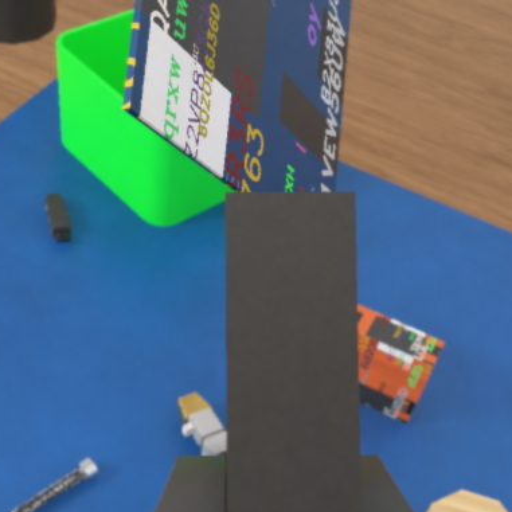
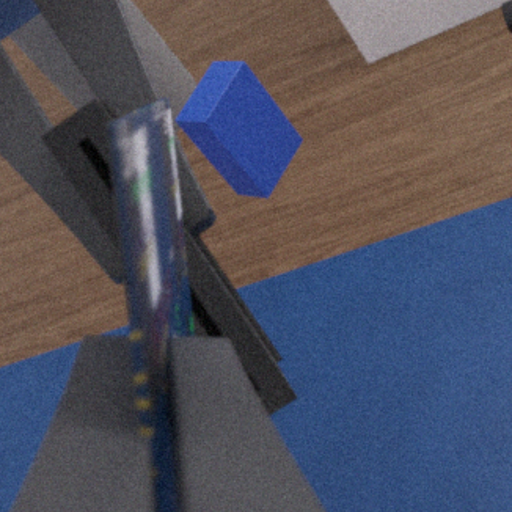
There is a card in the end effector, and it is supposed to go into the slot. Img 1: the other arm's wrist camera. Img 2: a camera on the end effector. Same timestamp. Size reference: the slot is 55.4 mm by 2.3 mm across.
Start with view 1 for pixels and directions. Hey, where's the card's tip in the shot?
(247, 199)
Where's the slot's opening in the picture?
(274, 270)
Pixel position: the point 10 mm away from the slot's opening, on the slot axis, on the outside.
(273, 194)
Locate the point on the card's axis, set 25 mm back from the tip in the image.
(265, 15)
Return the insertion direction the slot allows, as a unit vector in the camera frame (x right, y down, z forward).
[0.01, 1.00, -0.08]
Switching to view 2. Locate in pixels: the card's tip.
(183, 257)
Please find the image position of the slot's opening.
(170, 268)
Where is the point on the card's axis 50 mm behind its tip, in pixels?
(168, 331)
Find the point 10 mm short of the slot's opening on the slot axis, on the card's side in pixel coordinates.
(171, 275)
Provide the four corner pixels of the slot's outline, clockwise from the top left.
(77, 144), (88, 136), (261, 390), (250, 397)
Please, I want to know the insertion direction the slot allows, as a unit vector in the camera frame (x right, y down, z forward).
[0.04, -0.11, 0.99]
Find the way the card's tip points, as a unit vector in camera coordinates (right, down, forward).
[0.11, -0.19, 0.98]
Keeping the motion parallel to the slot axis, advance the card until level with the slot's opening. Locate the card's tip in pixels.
(181, 251)
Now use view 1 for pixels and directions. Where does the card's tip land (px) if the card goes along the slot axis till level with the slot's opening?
(248, 268)
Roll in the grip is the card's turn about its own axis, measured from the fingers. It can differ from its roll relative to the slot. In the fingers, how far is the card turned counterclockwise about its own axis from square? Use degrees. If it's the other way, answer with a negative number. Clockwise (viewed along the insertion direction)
+8
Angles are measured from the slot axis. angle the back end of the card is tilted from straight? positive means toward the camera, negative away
-2°
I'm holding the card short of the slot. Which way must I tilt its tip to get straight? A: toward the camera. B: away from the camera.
B
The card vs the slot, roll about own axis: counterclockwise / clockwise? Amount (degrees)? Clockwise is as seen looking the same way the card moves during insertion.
Clockwise, 28 degrees
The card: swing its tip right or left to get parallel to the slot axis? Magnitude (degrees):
Right, 6 degrees
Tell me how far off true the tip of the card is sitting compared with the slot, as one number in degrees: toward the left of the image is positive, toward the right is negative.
6°
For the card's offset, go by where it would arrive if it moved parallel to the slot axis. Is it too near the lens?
Yes
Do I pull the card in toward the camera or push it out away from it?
Push it out away from the camera, 1.4 mm.
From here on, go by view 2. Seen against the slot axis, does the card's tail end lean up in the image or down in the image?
Down
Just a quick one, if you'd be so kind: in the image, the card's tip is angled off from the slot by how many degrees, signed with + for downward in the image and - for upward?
-5°
